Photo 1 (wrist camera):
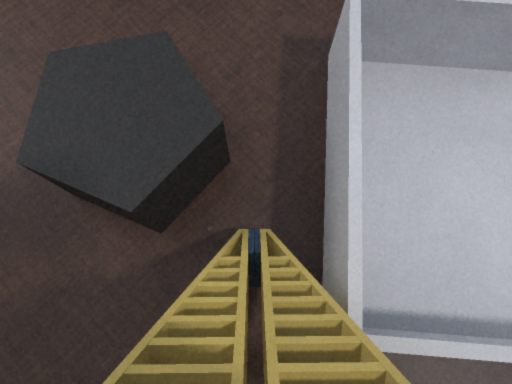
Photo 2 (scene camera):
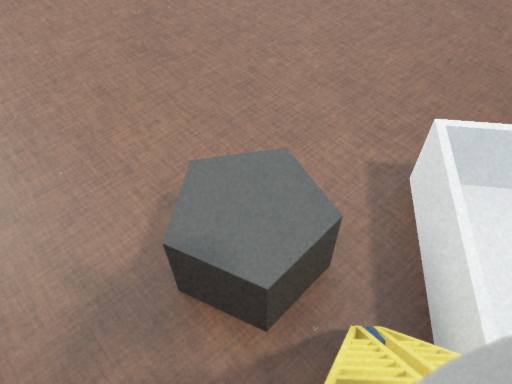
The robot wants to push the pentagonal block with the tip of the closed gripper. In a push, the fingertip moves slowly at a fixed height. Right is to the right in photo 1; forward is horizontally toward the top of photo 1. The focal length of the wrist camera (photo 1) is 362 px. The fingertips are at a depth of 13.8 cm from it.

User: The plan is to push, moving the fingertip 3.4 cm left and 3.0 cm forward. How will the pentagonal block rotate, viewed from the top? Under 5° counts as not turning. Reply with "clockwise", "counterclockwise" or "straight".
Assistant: straight

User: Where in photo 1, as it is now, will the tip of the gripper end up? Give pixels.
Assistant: (170, 171)

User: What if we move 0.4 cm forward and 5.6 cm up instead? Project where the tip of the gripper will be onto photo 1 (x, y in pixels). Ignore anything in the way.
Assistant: (254, 193)

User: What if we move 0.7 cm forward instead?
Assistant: (254, 226)
